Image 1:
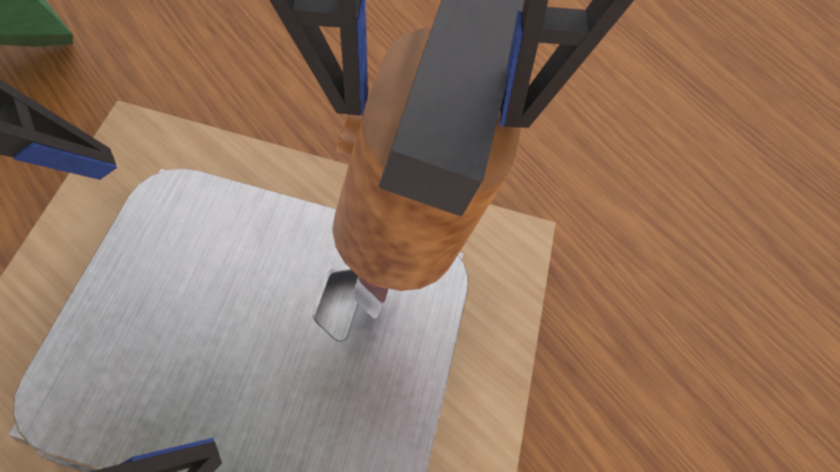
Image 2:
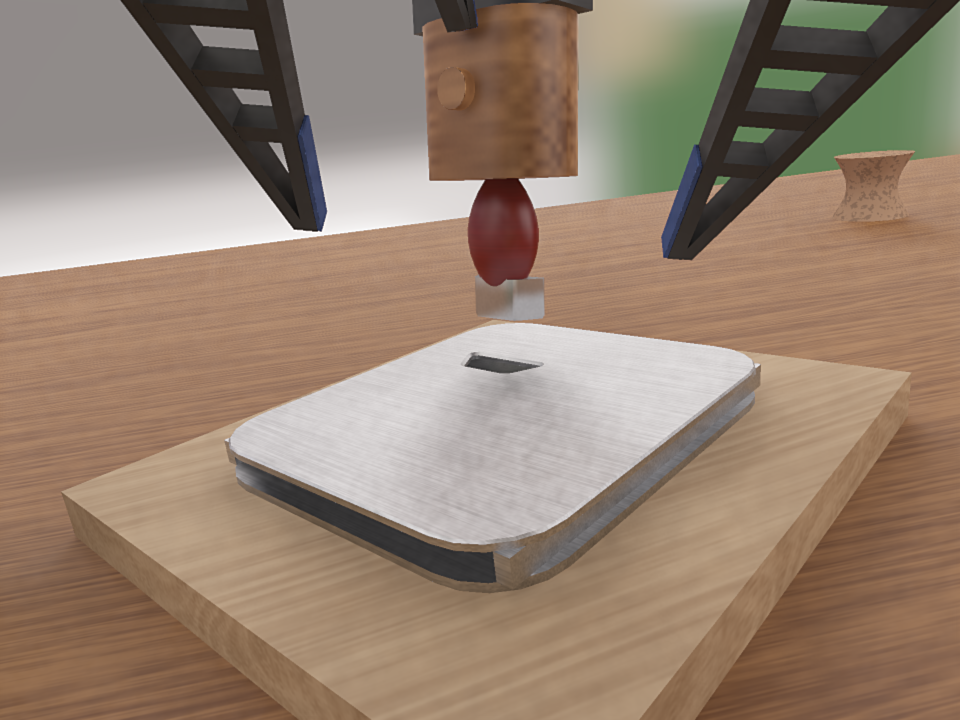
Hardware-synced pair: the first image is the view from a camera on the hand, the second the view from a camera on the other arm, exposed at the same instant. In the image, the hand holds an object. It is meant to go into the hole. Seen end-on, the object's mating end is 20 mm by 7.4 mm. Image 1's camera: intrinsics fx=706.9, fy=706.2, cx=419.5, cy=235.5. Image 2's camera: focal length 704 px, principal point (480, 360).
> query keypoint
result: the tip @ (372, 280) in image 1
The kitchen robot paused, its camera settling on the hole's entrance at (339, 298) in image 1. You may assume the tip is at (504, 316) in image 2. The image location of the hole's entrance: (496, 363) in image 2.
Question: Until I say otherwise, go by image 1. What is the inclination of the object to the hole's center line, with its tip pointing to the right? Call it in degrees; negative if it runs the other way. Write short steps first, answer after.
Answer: Tip at (372, 280)
50 mm back along its center line: (423, 163)
If it were straight, that would be at (395, 153)
The difference has a component of 29.0 px to the right
At about 5.31 px/mm, that's 29.0 / 5.31 = 5.5 mm
Its top leans asin(5.5 / 50) = 6° that way, so its tip points to the left
=> -6

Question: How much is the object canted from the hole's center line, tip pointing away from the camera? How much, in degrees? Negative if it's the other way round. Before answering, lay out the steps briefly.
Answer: If it were straight, the object would be seen about 29° from end-on
It's seen about 29° from end-on
Its top leans 29 - 29 = 0°
=> 0

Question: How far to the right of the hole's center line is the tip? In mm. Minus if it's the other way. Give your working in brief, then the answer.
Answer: Tip at (372, 280), hole at (339, 298)
Gap along the axis ≈ 9.6 mm
Pushed straight in, it lands at (369, 298)
Its miss has a component of 29.4 px to the right
Scale that way ≈ 3.89 px/mm
Offset = 29.4 / 3.89 = 7.6 mm
=> 7.6

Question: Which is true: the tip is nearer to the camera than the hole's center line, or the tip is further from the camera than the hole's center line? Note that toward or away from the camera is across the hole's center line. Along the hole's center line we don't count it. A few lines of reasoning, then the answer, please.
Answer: Image 1: tip at (372, 280), hole at (339, 298)
Image 2: tip at (504, 316), hole at (496, 363)
Let g be the gap along the axis, d the offset away from image 1's camera, and s the offset to the right in image 1
s ≈ 7.5 mm
In image 1 it looks 5.1 mm out along the axis: 0.46 g + 0.89 d - 0.04 s = 5.1
In image 2 it looks 11.3 mm out along the axis: 0.95 g + 0.17 d + 0.26 s = 11.3
Solving: g = 9.6 mm, d = 1.1 mm
=> Further

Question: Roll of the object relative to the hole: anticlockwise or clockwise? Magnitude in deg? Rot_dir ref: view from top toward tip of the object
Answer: 0°
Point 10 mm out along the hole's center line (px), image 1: (341, 279)
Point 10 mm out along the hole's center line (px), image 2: (491, 323)
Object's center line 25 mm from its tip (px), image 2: (502, 212)
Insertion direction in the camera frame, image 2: [0.11, 0.95, 0.31]
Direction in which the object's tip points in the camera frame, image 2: [0.03, 0.97, 0.23]
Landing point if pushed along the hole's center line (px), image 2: (507, 353)
